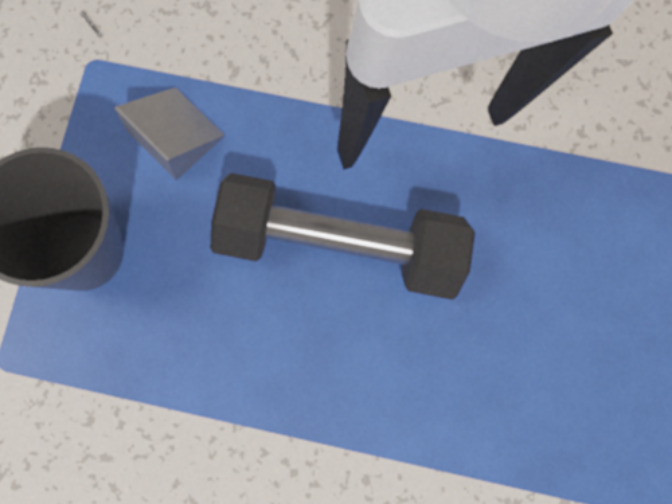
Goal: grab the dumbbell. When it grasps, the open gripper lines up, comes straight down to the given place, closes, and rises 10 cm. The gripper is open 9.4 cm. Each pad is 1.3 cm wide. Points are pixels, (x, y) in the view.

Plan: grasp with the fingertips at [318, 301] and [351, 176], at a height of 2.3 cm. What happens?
It's held firmly, and lifts cleanly.
